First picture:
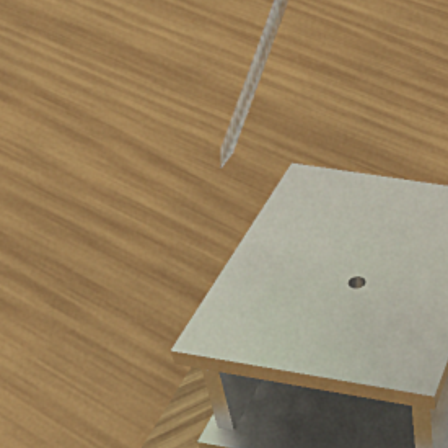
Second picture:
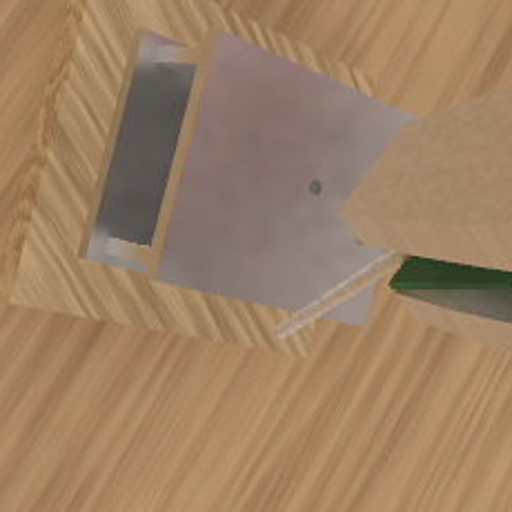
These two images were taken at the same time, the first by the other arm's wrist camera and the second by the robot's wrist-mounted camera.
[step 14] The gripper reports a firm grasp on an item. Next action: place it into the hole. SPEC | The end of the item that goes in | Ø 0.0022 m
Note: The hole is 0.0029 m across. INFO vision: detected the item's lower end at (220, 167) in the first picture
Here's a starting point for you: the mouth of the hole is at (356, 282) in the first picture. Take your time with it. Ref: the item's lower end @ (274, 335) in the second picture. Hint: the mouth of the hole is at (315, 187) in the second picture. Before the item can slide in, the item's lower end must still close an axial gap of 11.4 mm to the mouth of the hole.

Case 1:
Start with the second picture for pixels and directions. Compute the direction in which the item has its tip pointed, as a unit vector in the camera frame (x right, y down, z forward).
[-0.37, 0.23, 0.90]

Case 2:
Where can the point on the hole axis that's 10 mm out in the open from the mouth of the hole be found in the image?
(353, 193)

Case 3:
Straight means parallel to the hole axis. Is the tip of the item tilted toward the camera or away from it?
away

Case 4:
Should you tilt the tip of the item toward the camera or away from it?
toward

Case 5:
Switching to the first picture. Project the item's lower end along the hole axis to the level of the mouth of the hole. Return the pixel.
(231, 219)

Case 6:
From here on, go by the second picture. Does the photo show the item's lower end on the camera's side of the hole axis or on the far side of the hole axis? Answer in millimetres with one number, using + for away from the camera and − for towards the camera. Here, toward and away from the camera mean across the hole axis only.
-11.1

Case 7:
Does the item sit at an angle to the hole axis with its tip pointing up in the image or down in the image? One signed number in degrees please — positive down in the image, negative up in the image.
19

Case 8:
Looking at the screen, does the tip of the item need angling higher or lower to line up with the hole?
Higher

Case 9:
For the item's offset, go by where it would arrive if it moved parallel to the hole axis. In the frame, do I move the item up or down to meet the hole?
up

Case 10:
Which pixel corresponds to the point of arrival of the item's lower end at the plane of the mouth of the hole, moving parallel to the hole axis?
(233, 322)

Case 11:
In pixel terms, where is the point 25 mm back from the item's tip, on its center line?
(325, 303)
